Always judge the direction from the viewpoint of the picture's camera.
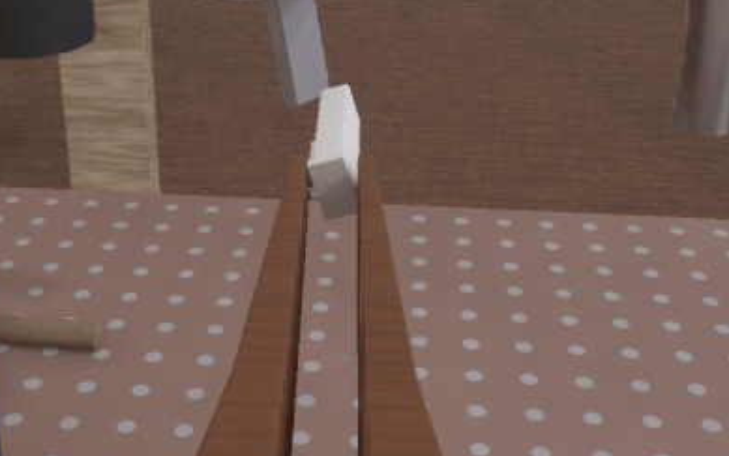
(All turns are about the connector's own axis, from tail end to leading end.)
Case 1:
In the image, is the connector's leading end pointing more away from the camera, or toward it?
away

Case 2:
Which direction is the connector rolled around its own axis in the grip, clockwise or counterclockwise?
counterclockwise
